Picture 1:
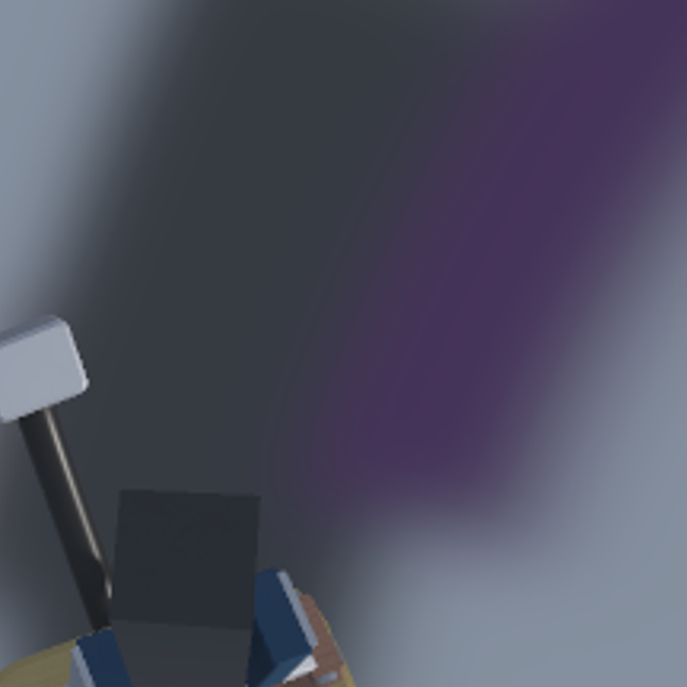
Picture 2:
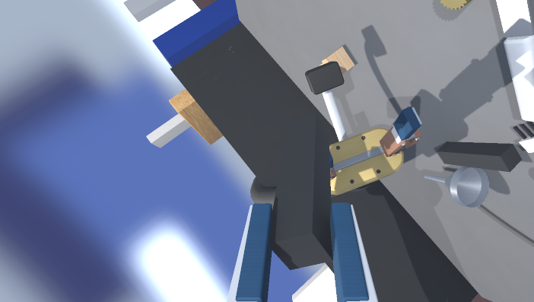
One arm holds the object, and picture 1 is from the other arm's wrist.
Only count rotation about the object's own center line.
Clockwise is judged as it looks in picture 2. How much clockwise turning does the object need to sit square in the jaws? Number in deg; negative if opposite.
26

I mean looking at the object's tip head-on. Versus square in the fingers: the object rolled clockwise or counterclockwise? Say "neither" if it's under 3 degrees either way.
Clockwise

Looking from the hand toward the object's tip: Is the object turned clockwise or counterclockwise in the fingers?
Counterclockwise

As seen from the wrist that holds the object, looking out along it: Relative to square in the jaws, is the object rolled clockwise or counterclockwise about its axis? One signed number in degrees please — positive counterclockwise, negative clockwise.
26
